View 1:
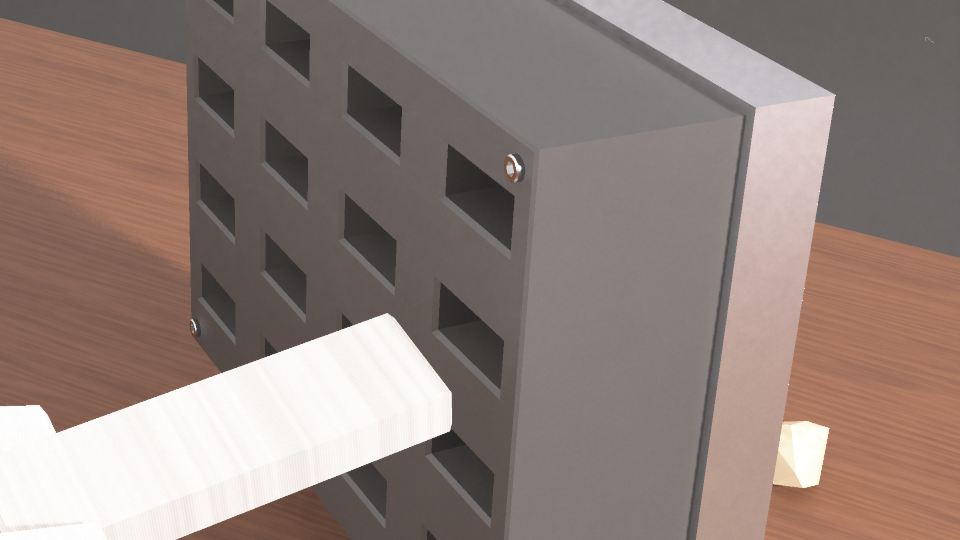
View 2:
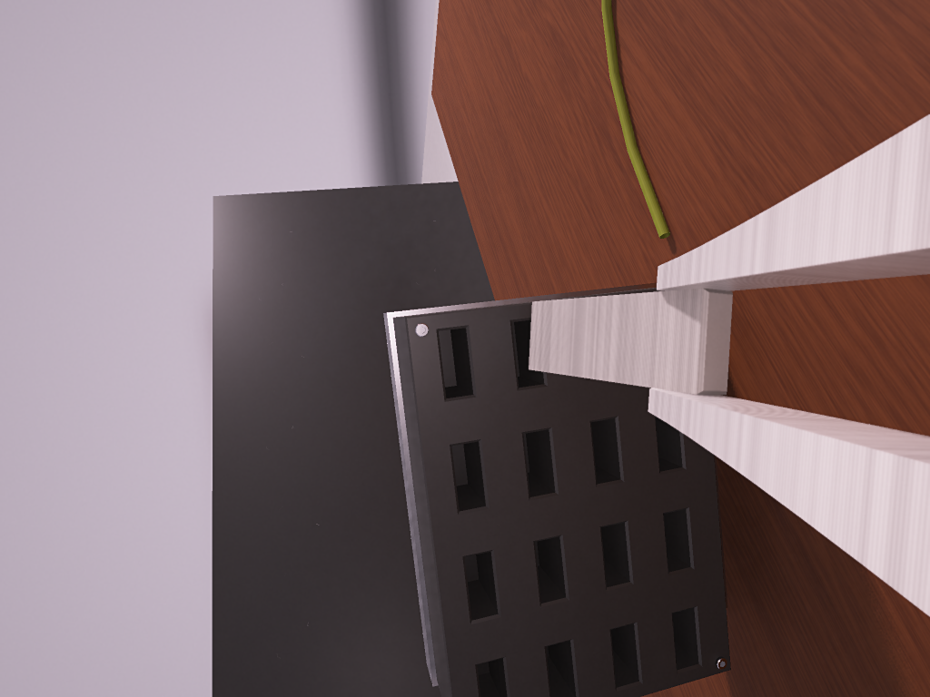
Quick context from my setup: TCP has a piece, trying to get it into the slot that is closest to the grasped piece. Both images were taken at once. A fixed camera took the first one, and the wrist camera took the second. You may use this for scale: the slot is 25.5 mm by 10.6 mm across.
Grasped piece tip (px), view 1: (422, 369)
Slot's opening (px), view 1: (466, 336)
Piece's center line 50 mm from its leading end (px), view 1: (162, 467)
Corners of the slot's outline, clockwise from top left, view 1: (436, 282), (501, 342), (497, 393), (433, 330)
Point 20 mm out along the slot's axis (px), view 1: (369, 357)
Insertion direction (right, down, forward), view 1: [0.88, -0.17, 0.45]
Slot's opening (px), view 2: (529, 353)
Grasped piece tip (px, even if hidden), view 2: (540, 336)
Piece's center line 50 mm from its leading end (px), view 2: (633, 339)
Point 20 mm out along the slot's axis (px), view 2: (548, 357)
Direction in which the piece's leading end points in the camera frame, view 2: [-0.39, -0.04, 0.92]
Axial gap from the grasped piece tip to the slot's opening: 13 mm
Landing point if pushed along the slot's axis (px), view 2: (528, 335)
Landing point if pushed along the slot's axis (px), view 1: (484, 355)
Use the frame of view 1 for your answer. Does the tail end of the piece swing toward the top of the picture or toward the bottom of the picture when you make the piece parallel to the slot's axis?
Up
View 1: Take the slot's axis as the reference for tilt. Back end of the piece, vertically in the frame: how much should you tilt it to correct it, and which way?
8°, up
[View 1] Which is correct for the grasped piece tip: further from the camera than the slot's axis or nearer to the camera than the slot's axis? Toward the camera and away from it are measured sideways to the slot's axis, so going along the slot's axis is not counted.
Nearer
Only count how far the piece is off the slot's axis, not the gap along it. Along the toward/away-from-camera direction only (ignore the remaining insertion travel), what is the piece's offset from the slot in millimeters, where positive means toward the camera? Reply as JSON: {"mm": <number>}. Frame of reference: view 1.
{"mm": 6}
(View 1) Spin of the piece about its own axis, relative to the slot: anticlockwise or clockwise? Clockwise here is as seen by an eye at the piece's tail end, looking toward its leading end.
Clockwise
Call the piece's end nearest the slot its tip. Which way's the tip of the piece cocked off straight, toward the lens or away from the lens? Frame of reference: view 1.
Toward
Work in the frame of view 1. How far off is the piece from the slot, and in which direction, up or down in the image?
4 mm down
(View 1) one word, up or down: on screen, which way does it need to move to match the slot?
up
